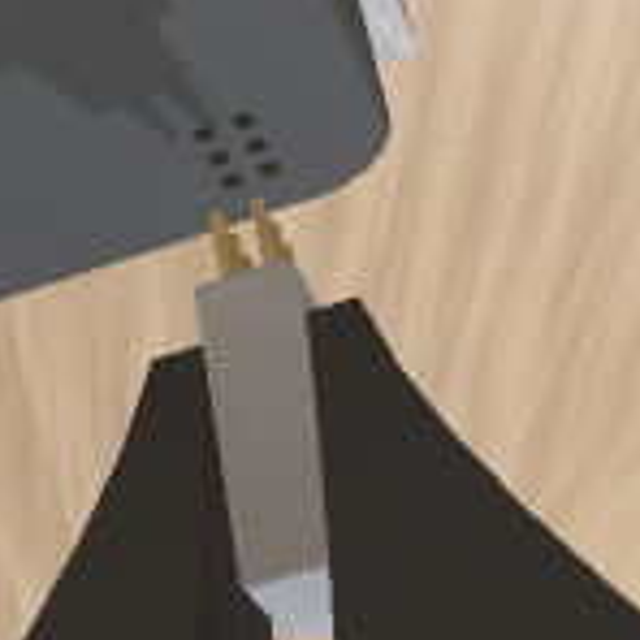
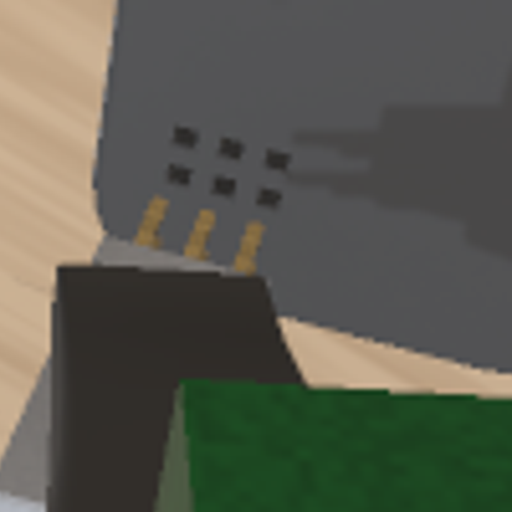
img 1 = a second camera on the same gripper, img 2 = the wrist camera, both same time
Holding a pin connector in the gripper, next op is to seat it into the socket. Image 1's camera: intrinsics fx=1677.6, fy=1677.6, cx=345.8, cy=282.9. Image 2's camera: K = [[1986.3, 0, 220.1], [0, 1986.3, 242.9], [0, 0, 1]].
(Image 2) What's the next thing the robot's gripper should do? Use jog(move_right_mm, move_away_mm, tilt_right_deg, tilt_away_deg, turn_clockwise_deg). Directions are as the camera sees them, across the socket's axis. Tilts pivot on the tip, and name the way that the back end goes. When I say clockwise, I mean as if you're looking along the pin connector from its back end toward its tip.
jog(-0.1, 0.0, 0, 0, 0)
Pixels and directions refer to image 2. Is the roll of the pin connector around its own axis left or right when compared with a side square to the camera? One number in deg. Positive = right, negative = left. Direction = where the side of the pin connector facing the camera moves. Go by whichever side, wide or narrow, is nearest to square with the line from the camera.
-9
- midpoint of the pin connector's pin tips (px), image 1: (251, 231)
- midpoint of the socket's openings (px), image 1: (237, 152)
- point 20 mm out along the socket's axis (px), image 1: (274, 349)
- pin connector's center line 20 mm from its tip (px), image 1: (290, 442)
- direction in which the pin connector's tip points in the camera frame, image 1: [-0.18, -0.81, 0.56]
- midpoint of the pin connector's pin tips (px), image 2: (204, 235)
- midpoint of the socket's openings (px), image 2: (228, 169)
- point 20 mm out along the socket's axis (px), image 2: (163, 335)
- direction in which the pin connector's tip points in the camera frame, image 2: [0.22, -0.58, 0.79]
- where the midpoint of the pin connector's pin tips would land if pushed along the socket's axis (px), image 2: (229, 169)
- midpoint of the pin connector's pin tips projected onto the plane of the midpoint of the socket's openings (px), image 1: (236, 152)
